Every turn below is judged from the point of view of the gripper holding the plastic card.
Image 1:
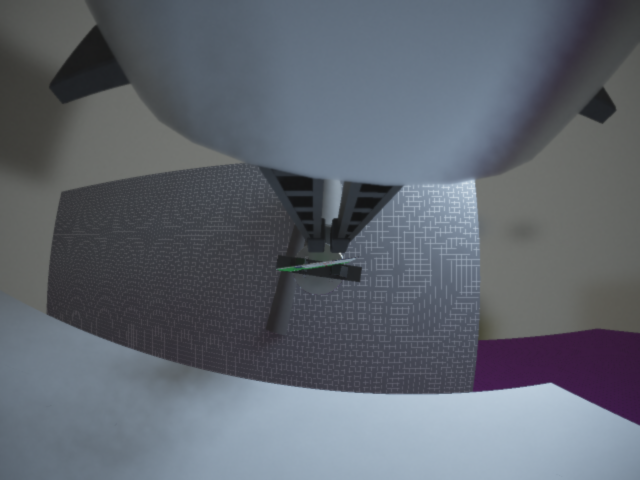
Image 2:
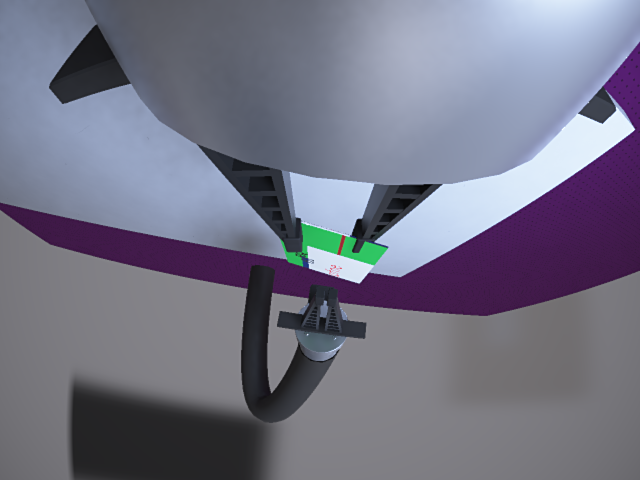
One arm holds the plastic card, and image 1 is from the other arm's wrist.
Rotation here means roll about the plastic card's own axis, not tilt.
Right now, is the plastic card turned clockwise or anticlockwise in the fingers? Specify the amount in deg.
17 degrees clockwise
